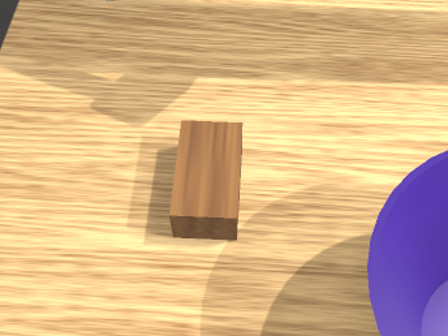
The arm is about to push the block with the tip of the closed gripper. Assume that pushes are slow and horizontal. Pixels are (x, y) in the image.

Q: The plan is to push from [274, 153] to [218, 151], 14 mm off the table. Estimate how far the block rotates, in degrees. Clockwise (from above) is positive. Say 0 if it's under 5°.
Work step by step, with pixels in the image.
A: In the image, it goes mostly left.
The center of mass is at [208, 179].
The push's line passes above the center of mass.
Pushing left, above the center of mass, turns it counterclockwise.
Answer: -32
